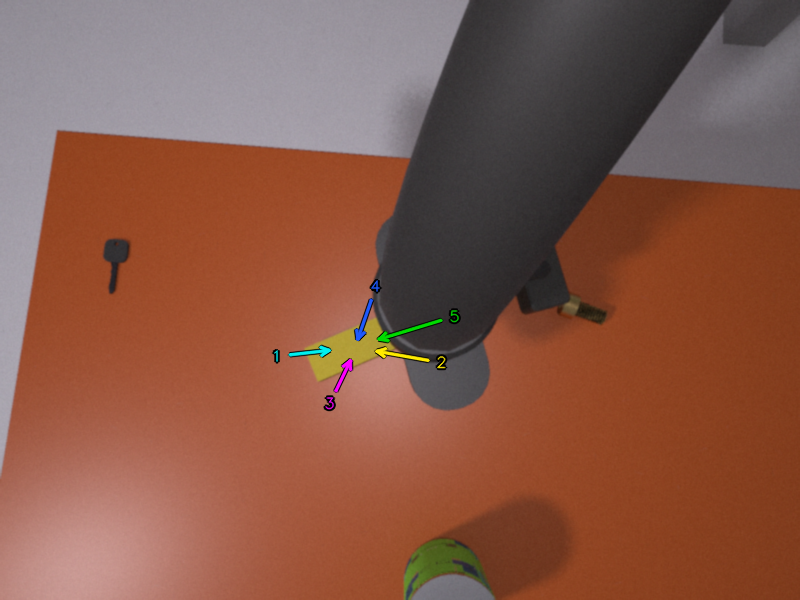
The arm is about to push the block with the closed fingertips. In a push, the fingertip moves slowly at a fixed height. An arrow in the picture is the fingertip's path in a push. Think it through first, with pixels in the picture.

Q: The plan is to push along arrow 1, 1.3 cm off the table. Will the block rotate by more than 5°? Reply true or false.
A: Center of mass: (355, 347)
Path: (290, 354) to (329, 350)
The line of the push goes through the center of mass.
That leaves almost no lever to turn it.
Answer: false
